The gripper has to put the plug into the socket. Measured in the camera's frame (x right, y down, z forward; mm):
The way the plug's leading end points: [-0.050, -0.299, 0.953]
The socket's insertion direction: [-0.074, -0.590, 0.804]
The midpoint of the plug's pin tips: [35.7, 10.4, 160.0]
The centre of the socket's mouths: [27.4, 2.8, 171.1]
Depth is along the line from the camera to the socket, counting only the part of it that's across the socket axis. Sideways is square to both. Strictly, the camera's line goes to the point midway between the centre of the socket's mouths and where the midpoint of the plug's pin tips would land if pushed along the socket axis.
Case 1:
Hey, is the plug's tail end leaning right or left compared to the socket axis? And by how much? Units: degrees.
right, 6°

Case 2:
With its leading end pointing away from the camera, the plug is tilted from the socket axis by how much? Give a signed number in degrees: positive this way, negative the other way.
18

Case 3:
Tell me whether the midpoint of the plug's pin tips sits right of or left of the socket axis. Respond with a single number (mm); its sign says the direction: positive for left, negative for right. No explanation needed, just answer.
-6.9
